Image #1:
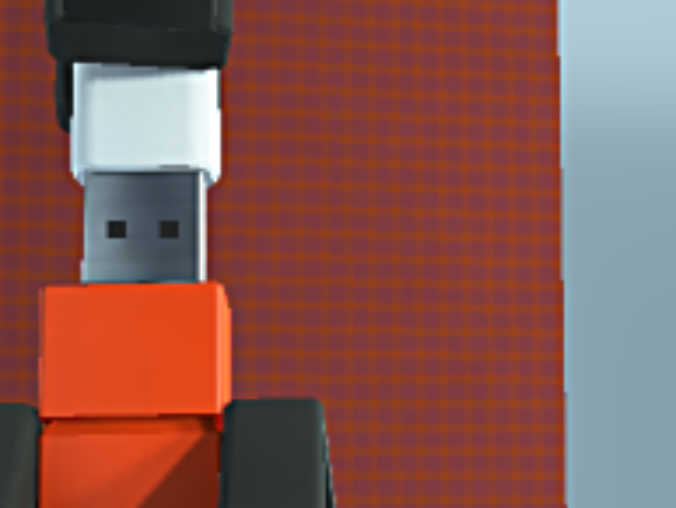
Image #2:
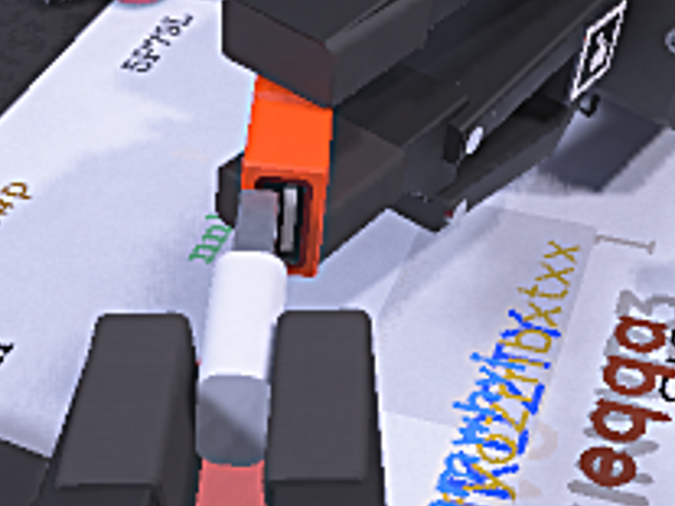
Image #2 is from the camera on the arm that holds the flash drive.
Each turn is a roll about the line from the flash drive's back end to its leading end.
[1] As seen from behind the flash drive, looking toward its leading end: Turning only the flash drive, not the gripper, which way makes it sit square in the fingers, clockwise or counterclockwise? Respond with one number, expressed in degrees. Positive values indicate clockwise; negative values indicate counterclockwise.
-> -8

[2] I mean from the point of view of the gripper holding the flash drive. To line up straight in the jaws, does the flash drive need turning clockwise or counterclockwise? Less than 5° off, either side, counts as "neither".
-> counterclockwise
